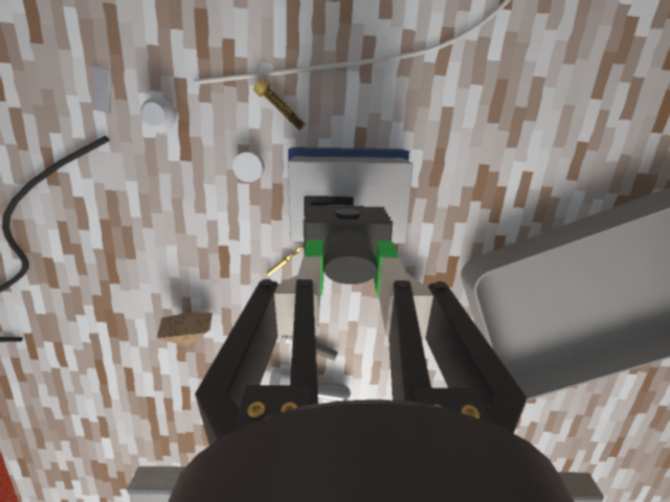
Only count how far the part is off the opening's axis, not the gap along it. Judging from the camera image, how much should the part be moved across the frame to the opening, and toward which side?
13 mm toward the left
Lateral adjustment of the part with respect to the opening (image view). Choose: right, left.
Left
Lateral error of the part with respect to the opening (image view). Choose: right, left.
Right
